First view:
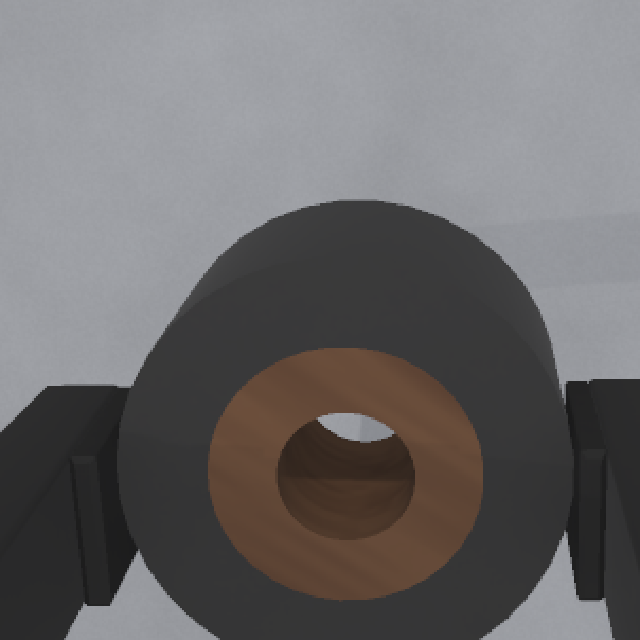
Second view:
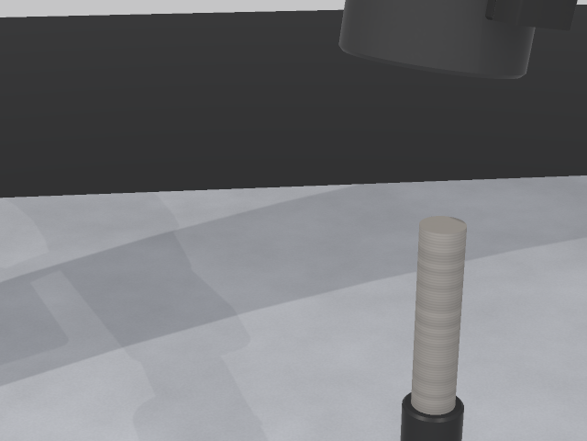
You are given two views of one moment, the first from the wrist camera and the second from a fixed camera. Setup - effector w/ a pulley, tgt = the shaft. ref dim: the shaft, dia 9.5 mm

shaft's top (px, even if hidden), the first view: (344, 346)
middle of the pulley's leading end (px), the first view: (363, 387)
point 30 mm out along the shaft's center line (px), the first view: (307, 391)
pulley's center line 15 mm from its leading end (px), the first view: (351, 449)
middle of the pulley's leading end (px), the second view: (431, 62)
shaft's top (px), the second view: (443, 224)
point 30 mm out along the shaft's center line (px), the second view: (451, 78)
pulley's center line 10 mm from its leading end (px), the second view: (439, 9)
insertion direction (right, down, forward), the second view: [0.00, 0.93, 0.38]
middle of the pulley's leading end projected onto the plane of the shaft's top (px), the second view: (423, 216)
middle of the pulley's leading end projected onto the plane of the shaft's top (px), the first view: (392, 339)
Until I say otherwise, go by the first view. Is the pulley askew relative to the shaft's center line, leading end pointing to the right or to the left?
left
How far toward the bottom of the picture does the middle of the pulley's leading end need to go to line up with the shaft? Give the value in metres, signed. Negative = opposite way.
0.001
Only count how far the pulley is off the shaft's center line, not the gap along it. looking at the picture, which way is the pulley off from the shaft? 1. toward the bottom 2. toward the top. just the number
2
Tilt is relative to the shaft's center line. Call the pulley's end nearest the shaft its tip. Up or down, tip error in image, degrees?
Up 10.1°
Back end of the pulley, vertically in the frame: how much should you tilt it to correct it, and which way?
10.1°, up
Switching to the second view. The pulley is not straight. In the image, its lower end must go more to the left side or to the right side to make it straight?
right
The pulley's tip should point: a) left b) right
b
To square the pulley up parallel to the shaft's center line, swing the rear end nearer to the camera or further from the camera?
nearer
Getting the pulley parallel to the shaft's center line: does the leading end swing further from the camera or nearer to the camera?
further
